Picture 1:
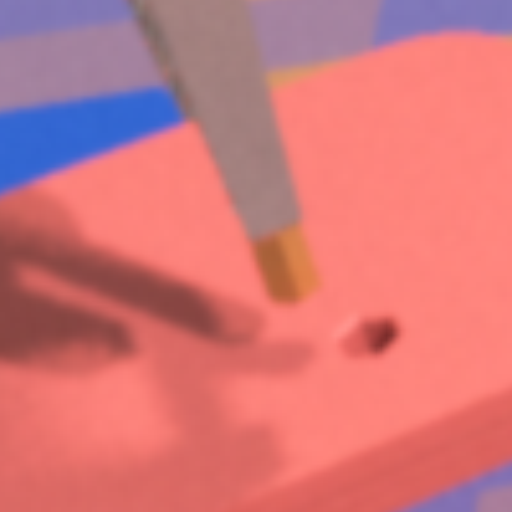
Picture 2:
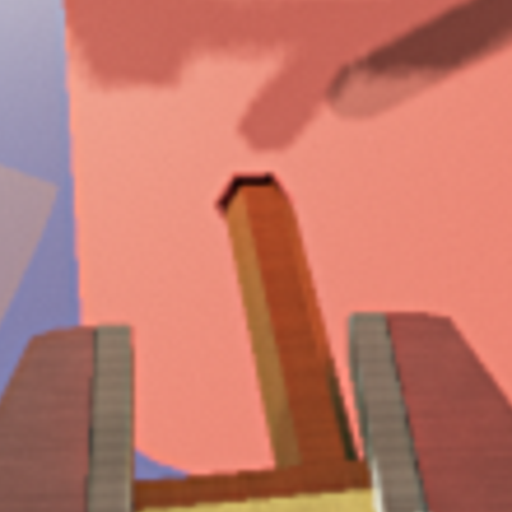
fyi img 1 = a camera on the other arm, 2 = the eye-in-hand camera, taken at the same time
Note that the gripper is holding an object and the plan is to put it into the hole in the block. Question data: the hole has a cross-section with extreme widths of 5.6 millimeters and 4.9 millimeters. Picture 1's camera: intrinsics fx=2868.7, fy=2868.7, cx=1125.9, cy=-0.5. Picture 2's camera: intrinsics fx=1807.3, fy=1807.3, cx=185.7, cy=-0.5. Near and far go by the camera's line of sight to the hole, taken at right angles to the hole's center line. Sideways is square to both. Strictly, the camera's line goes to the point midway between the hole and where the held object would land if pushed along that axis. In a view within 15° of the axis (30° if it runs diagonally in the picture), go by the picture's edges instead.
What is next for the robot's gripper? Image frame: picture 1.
Swing the object's rear end 4 degrees towards the camera, pivoting on its tip. Shift the object 4.5 mm right and 0.5 mm away from the camera. Then slide it straight in.
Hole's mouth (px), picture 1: (367, 334)
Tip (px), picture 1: (294, 290)
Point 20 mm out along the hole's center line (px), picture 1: (308, 164)
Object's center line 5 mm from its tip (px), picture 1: (278, 245)
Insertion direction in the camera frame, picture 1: [0.09, 0.79, 0.60]
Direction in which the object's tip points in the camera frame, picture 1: [0.12, 0.83, 0.55]
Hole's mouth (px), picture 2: (254, 203)
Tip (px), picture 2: (259, 209)
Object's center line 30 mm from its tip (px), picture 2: (324, 495)
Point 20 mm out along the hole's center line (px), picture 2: (271, 364)
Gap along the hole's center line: 8.0 mm
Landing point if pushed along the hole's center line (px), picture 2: (253, 152)
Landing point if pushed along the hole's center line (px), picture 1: (318, 356)

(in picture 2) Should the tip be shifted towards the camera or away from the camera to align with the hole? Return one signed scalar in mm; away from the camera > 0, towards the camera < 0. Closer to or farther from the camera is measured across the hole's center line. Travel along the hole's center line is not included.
4.6

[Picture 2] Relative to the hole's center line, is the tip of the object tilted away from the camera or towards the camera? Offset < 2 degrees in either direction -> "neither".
neither

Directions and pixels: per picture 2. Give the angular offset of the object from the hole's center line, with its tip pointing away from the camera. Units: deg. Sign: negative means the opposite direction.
-1
